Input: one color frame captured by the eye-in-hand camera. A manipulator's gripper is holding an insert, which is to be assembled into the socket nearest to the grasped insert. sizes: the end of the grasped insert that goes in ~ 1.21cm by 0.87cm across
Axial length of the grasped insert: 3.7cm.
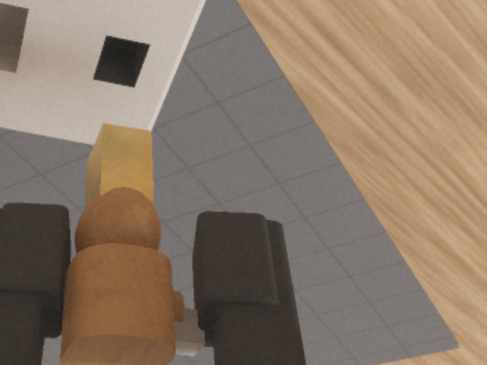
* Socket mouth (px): (120, 62)
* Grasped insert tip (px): (118, 145)
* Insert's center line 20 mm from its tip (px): (117, 247)
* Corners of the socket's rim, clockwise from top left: (106, 35), (150, 44), (134, 87), (92, 79)
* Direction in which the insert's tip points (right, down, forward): [0.03, -0.76, 0.65]
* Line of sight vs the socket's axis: 42°
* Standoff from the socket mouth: 2.4 cm
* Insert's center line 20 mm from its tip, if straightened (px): (114, 241)
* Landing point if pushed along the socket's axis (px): (121, 56)
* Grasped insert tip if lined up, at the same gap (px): (117, 151)
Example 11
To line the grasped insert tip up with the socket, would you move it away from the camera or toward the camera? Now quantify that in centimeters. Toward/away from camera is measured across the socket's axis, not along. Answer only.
0.2 cm away
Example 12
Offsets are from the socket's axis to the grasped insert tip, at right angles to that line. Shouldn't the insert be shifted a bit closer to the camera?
No
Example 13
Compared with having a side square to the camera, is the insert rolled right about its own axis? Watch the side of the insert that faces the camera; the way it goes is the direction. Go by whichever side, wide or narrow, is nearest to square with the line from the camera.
Yes
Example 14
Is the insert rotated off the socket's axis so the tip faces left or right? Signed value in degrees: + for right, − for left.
-1
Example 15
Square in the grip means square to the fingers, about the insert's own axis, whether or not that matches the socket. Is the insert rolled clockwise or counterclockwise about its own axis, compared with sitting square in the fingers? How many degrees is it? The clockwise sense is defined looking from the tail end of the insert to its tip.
15° clockwise
